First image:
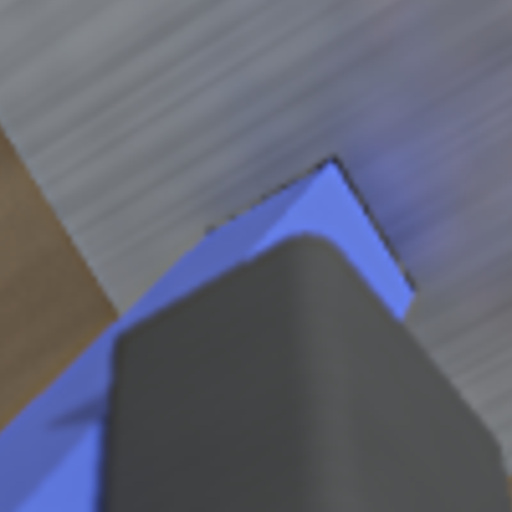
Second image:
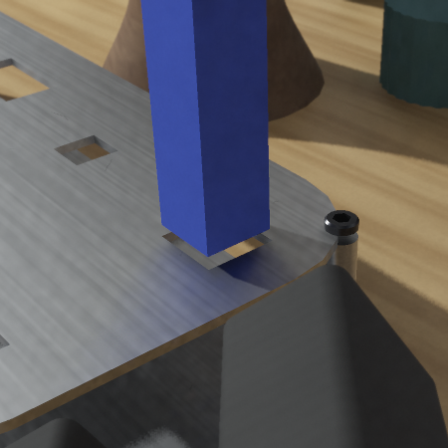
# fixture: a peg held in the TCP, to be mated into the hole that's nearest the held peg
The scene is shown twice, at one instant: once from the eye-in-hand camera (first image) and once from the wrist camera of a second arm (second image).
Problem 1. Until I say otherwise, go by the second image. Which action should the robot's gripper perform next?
It's lined up and straight, so slide it straight in.
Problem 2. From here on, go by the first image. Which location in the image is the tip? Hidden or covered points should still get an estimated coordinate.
(309, 263)
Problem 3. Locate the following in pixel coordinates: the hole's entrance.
(310, 259)
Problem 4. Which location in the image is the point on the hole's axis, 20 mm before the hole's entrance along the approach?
(249, 343)
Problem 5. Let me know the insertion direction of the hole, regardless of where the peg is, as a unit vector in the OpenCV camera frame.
[0.23, -0.23, 0.95]
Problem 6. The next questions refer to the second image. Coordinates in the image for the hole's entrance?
(216, 238)
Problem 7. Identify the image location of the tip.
(215, 229)
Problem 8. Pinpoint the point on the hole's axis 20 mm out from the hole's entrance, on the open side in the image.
(210, 107)
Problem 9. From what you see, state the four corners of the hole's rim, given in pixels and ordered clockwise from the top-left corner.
(161, 236), (224, 209), (272, 240), (208, 269)
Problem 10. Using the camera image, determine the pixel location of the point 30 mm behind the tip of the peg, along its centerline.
(204, 21)
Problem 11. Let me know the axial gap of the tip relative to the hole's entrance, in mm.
1 mm
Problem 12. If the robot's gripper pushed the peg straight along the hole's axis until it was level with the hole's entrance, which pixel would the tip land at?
(216, 237)
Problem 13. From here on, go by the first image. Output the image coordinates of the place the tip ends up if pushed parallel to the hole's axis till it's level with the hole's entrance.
(312, 258)
